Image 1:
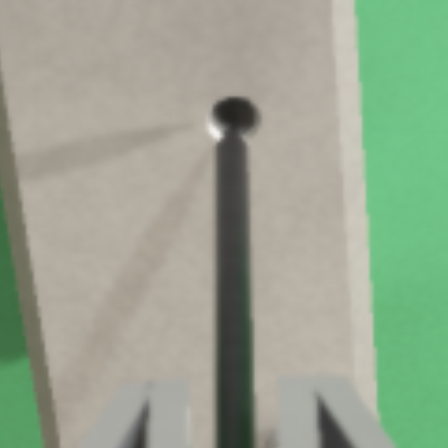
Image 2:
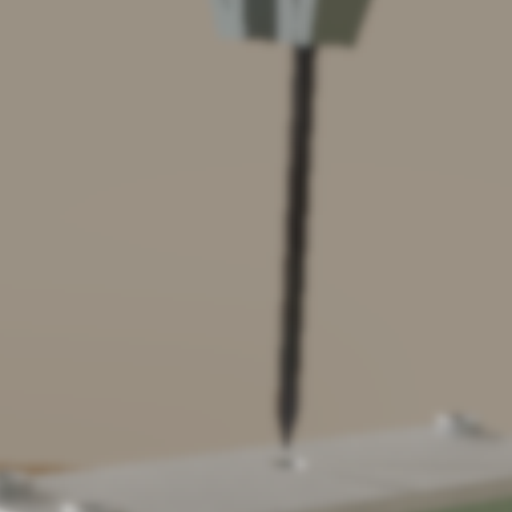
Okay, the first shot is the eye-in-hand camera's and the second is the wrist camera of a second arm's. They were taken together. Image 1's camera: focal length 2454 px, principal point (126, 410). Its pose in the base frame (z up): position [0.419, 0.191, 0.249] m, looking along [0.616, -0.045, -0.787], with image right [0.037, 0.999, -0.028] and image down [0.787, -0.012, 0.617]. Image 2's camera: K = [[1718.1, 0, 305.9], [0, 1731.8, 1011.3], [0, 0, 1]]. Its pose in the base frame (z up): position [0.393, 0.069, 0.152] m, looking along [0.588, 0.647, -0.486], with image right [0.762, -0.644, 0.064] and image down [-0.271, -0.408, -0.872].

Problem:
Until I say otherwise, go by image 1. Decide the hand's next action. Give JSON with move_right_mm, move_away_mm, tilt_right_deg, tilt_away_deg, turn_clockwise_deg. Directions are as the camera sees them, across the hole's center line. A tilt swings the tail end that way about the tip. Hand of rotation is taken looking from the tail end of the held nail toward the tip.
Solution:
{"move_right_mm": 0.2, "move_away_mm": 0.3, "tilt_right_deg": 0, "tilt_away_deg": 1, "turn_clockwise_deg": 0}
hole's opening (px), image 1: (233, 119)
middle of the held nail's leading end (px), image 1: (230, 124)
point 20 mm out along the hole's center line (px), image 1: (235, 310)
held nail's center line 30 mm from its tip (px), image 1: (235, 428)
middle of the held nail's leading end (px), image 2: (285, 450)
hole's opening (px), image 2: (286, 463)
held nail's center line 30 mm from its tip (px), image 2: (304, 71)
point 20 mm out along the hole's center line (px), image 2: (300, 221)
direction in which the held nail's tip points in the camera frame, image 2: [-0.06, 0.87, 0.49]
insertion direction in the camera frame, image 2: [-0.06, 0.87, 0.49]
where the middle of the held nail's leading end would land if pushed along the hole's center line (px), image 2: (285, 463)
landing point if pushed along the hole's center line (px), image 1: (230, 114)

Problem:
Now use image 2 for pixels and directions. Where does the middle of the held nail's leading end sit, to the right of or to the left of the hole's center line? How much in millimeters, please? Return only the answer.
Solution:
0 mm
